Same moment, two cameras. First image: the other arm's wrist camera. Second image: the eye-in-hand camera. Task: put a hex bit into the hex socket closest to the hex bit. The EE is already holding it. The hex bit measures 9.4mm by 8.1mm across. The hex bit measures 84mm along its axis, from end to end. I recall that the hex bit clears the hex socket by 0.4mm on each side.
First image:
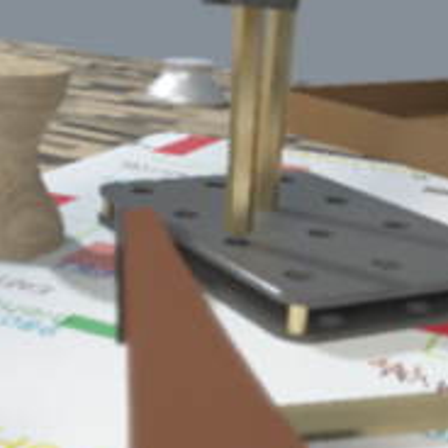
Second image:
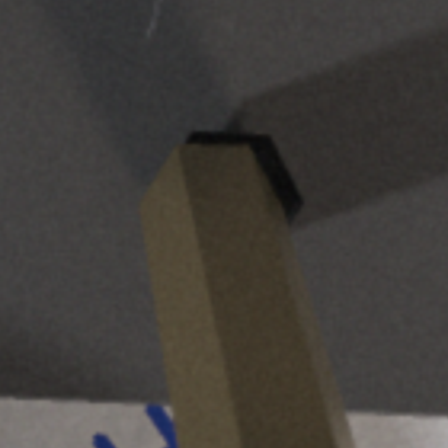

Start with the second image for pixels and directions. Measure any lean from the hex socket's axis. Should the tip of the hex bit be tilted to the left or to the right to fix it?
The tip should be tilted to the right.
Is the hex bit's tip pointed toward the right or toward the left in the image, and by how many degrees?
Toward the left, 3°
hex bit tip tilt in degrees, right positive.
-3
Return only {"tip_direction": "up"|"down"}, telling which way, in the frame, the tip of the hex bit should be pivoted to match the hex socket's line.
{"tip_direction": "down"}
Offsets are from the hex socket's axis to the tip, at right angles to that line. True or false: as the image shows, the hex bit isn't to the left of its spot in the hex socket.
False
